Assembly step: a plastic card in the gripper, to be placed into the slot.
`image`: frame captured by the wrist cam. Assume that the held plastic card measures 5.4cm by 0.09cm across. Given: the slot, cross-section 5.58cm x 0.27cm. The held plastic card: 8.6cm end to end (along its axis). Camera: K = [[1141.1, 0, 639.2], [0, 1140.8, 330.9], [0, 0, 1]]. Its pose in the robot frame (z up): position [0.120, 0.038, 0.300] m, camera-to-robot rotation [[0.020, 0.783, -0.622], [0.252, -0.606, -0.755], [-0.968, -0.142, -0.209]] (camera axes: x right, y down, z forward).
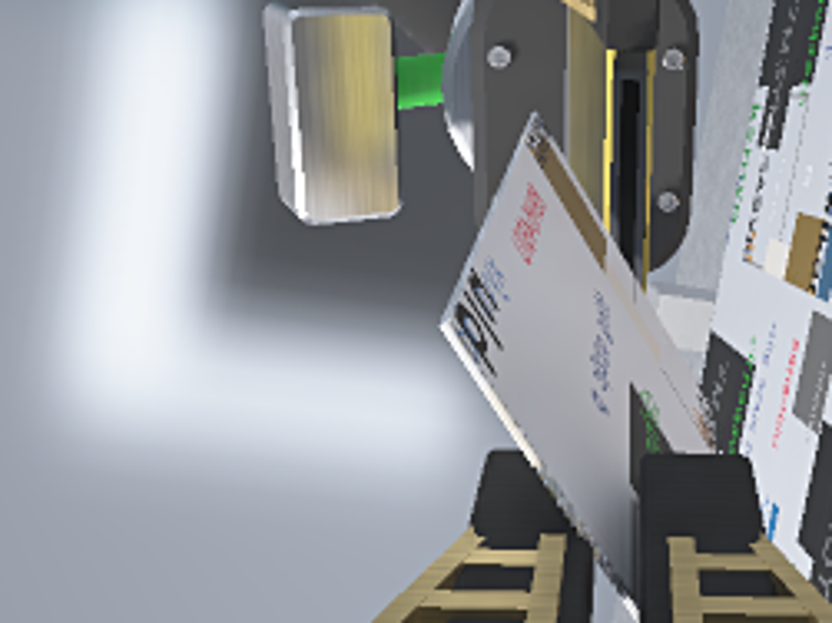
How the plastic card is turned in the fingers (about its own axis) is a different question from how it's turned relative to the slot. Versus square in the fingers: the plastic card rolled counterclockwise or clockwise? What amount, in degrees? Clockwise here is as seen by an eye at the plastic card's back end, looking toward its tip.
Counterclockwise, 31 degrees

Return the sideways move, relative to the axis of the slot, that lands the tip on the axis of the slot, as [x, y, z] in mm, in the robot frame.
[0.0, 0.1, -0.1]

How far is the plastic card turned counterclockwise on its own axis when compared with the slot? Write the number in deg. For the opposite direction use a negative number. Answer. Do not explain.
31

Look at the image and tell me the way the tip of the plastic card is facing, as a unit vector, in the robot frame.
[-0.87, -0.48, -0.14]

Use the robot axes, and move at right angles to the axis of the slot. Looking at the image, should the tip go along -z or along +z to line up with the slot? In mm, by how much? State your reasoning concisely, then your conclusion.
Move right ≈ 0.2 mm, along [0.03, 0.23, -0.97]
Move to the far side ≈ -0.1 mm, along [0.50, -0.85, -0.18]
z: 0.2 × -0.97 + -0.1 × -0.18 = -0.2 mm
Answer: -z, 0.2 mm

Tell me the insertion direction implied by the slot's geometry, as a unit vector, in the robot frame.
[-0.87, -0.48, -0.14]

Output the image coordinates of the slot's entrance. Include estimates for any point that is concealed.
(625, 261)

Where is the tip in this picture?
(624, 264)

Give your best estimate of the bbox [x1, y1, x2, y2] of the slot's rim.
[613, 79, 639, 422]

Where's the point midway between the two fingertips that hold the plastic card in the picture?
(618, 488)

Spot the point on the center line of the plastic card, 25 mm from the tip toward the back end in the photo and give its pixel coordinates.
(623, 323)

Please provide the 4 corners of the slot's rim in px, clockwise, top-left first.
(621, 79), (639, 80), (629, 422), (613, 422)

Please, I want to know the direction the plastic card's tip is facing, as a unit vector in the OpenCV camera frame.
[0.00, -0.37, 0.93]

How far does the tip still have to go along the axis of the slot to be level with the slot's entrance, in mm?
1.5 mm

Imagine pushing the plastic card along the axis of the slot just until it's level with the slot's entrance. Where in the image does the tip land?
(624, 261)

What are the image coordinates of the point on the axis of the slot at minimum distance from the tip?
(625, 264)

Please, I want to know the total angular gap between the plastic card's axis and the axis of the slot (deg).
0 degrees

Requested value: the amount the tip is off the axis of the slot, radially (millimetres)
0.2 mm
